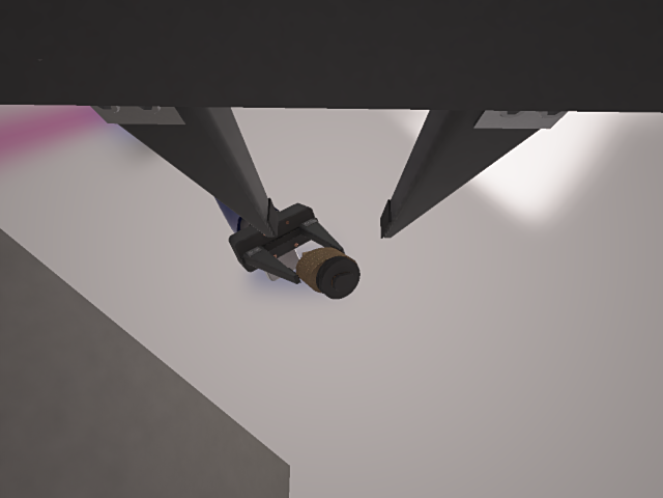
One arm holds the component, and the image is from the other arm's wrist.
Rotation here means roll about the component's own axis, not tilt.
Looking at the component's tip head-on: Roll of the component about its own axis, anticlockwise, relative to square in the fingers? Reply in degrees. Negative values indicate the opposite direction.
-18

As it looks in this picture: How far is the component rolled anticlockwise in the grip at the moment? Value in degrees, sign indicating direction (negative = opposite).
-18

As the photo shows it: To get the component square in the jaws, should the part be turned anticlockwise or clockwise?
anticlockwise

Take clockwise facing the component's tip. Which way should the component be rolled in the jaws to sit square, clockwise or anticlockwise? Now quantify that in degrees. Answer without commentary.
18° anticlockwise

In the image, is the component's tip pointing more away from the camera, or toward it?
toward
